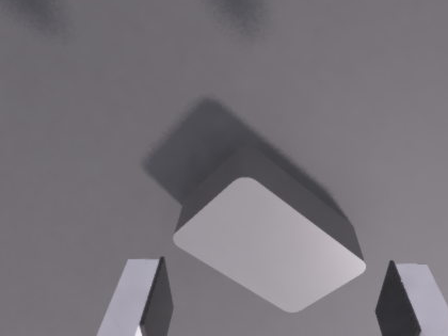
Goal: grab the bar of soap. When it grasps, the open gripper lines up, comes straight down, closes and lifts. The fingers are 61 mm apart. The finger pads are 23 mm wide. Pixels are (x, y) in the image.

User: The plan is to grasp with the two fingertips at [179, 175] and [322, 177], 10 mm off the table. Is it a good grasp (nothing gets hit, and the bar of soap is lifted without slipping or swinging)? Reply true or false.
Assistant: false
